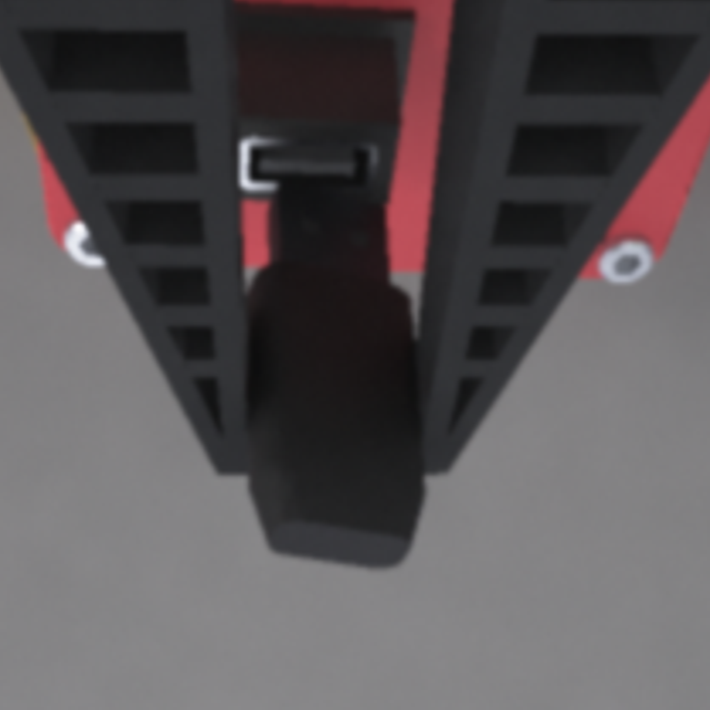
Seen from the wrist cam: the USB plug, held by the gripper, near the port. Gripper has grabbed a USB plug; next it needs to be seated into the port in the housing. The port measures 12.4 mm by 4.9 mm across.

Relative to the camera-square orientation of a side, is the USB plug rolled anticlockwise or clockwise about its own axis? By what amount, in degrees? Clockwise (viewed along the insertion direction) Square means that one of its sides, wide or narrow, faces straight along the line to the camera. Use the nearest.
20.5° clockwise
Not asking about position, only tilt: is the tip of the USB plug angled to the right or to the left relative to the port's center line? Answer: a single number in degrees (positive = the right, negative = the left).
0.6
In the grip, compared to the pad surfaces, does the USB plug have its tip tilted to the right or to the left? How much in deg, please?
0.2° left
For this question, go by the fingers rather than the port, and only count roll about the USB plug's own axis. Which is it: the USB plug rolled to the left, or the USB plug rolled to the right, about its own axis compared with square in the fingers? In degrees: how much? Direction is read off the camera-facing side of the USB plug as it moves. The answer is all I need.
17.4° right
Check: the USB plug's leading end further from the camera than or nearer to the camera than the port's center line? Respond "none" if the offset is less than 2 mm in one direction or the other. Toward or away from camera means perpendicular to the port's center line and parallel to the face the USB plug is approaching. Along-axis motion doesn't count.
Further
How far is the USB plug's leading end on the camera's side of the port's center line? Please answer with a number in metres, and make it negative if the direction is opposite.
-0.0054
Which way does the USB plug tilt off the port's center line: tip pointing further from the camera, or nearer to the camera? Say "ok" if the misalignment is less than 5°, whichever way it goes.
ok
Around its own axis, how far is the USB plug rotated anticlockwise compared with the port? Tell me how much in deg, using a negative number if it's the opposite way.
-14.2
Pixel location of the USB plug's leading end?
(326, 207)
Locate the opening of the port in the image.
(308, 165)
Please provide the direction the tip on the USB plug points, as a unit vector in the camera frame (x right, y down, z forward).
[-0.03, -0.91, 0.42]
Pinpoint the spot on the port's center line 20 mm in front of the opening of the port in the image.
(314, 316)
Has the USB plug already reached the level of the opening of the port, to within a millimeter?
Yes
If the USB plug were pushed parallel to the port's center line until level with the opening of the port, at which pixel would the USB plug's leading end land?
(326, 205)
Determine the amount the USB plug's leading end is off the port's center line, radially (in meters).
0.0056
